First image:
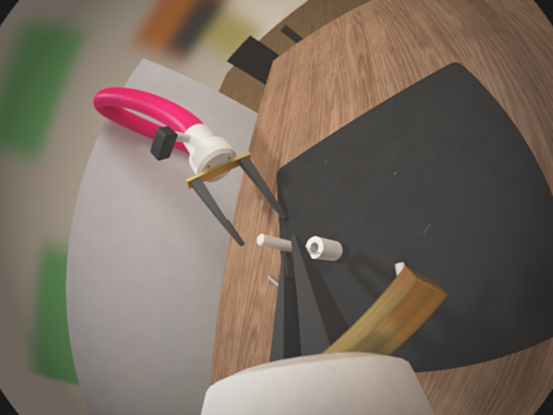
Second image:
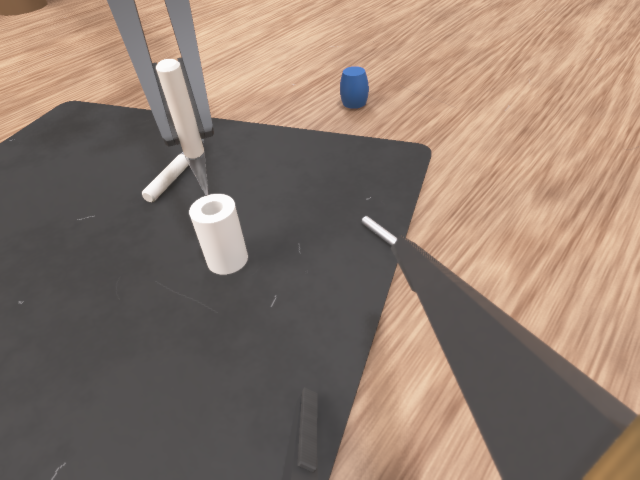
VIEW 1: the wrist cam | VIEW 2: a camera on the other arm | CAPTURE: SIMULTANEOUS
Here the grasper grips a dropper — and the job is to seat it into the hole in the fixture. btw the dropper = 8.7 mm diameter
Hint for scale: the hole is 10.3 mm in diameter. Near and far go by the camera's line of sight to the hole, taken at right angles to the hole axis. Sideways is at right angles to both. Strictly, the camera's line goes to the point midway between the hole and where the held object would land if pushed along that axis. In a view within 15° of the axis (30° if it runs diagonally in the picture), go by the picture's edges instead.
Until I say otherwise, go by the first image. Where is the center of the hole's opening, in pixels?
(314,247)
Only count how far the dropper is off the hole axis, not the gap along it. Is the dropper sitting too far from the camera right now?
No
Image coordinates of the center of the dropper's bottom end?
(319,253)
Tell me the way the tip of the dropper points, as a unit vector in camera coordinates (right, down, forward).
[0.79, 0.29, 0.54]
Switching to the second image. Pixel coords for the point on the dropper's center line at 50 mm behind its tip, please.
(178,99)
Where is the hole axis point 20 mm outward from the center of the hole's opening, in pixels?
(201,172)
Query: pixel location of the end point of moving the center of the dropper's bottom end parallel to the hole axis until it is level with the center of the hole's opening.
(207,196)
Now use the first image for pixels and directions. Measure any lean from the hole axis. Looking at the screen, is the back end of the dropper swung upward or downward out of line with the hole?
upward
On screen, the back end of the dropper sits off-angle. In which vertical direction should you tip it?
Down
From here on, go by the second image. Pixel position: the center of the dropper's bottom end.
(206,193)
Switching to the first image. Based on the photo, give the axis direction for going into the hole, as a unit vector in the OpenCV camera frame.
[0.75, 0.25, 0.61]
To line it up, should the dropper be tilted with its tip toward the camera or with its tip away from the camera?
Tilt it 5° with its tip away from the camera.
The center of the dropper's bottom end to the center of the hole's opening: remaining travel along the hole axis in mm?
1.3 mm
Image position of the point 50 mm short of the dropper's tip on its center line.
(275,243)
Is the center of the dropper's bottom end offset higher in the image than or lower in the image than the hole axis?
lower
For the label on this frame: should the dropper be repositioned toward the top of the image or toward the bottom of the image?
Top
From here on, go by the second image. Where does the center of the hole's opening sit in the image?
(212,208)
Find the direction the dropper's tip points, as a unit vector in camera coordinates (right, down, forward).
[0.04, 0.66, 0.75]
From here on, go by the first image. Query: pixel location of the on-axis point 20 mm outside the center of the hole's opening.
(299,244)
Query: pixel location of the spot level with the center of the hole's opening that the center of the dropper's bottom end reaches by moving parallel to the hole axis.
(320,253)
